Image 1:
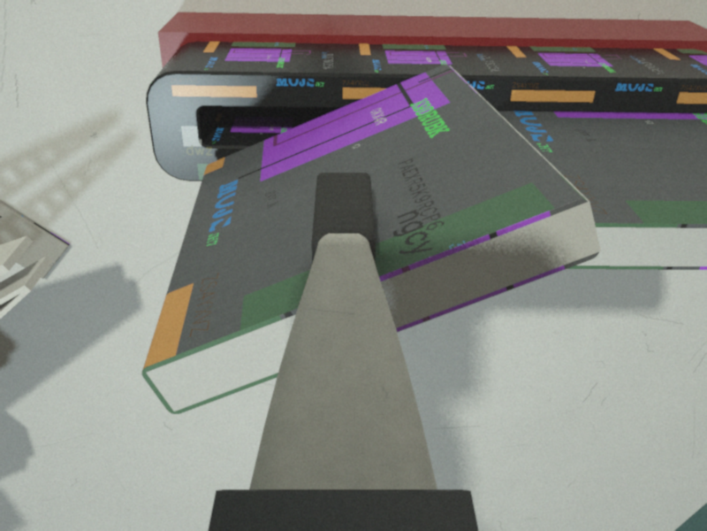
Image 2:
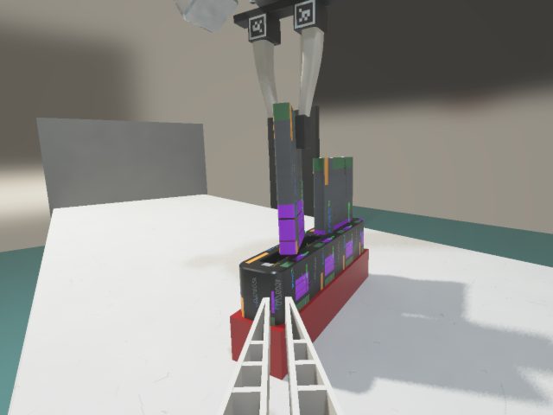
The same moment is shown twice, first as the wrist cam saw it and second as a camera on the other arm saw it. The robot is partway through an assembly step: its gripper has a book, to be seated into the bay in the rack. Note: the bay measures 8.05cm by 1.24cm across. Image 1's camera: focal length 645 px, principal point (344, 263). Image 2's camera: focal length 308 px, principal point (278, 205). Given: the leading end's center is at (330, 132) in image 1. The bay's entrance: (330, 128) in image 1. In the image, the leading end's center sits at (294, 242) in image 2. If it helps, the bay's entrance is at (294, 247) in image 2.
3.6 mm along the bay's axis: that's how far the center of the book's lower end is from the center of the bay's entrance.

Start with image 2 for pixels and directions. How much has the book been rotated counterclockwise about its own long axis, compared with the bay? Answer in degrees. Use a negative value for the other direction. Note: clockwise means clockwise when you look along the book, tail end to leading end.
23
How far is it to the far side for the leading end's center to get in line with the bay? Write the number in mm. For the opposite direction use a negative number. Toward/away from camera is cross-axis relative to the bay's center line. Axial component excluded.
-0.2
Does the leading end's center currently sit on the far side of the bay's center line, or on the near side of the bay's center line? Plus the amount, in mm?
far side, 0.2 mm
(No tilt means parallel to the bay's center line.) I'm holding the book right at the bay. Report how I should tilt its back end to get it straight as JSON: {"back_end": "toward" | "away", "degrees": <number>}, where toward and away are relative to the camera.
{"back_end": "toward", "degrees": 5}
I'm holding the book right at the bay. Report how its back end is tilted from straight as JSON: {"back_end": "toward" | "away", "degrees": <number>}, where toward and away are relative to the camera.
{"back_end": "away", "degrees": 5}
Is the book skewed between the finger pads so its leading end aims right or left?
right
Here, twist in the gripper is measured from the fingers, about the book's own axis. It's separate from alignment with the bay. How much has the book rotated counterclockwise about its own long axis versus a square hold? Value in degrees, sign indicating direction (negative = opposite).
22
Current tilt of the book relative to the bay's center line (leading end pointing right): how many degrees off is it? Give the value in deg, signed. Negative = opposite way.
1
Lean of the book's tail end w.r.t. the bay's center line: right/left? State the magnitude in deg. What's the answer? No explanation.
left, 1 deg
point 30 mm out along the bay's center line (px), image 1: (329, 168)
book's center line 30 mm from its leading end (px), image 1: (337, 167)
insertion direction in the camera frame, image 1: [-0.01, -0.53, 0.85]
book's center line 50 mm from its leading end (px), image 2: (291, 180)
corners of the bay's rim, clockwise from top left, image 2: (258, 261), (309, 235), (321, 236), (273, 263)
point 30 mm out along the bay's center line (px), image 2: (293, 210)
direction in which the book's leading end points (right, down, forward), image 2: [0.05, 1.00, 0.07]
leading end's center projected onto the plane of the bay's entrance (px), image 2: (294, 247)
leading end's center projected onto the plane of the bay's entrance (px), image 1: (330, 128)
